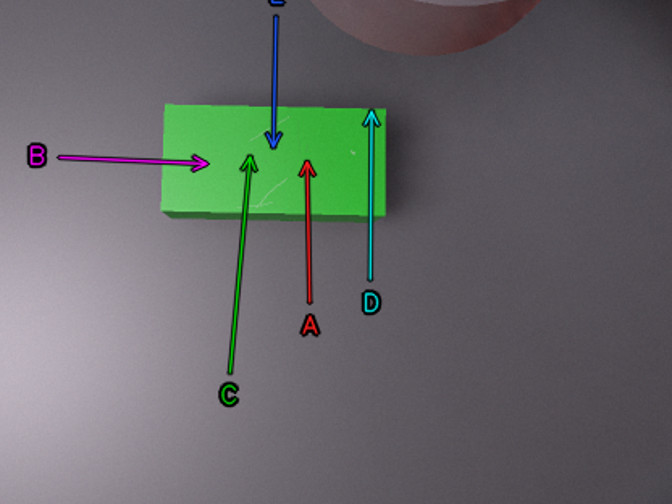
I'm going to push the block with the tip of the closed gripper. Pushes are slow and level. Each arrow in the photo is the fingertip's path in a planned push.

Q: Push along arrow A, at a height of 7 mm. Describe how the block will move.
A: It slides, and turns counterclockwise by about 25° (seen from above).
